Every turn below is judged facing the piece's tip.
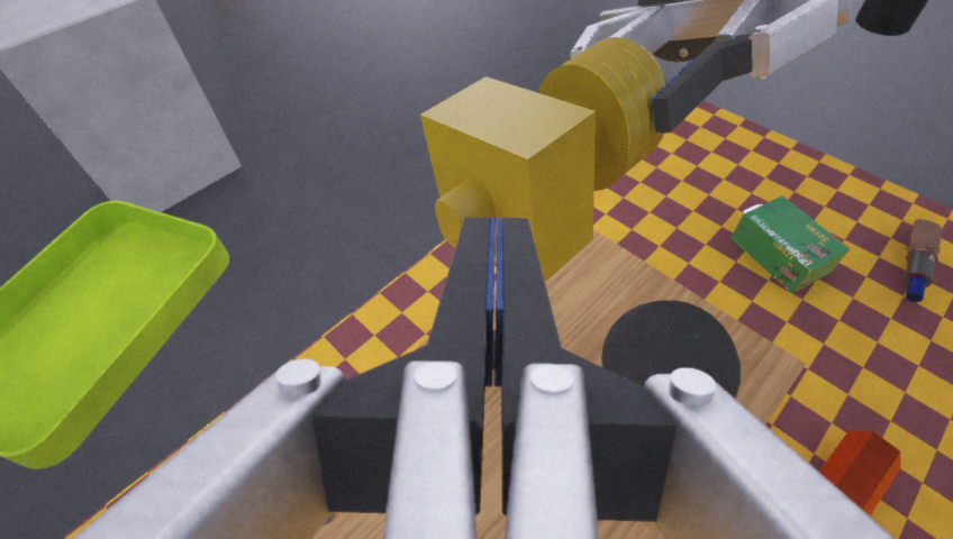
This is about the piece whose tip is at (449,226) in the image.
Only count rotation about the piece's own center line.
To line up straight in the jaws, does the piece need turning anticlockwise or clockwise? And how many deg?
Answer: anticlockwise, 13°
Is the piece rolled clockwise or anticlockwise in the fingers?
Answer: clockwise
